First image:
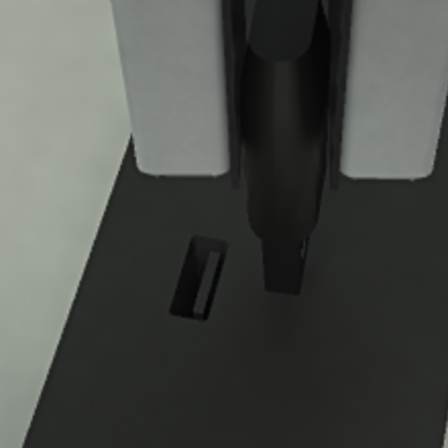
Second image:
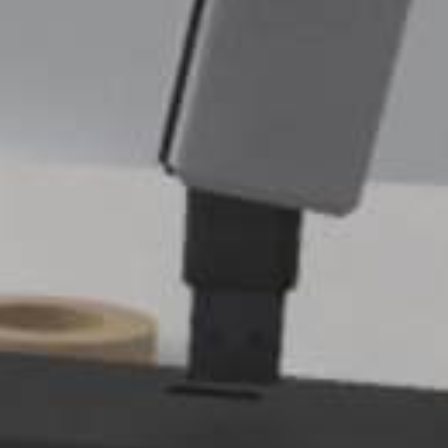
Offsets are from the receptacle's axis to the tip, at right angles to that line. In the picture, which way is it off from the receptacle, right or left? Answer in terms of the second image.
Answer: right
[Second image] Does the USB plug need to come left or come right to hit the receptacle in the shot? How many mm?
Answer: Left, 2.3 mm
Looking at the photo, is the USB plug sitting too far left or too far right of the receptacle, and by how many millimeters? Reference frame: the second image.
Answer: Too far right, 2.3 mm
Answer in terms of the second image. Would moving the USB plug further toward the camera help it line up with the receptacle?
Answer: No
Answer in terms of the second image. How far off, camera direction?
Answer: 11.6 mm too close to the camera.
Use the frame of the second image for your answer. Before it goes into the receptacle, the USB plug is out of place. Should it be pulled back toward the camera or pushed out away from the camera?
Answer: Pushed out
